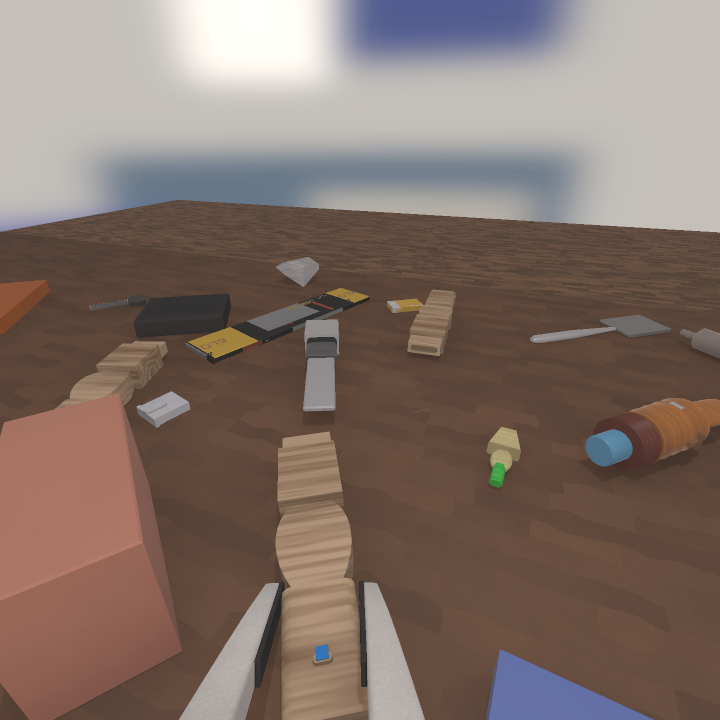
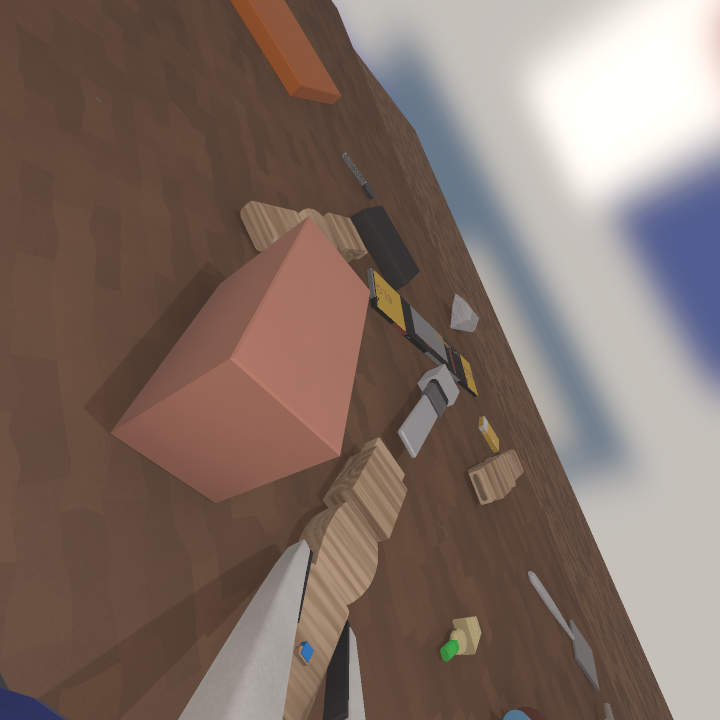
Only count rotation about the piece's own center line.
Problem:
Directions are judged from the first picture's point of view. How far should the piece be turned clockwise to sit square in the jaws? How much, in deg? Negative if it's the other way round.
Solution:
3

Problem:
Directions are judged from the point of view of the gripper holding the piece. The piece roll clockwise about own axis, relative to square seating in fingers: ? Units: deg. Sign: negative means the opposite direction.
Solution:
-3
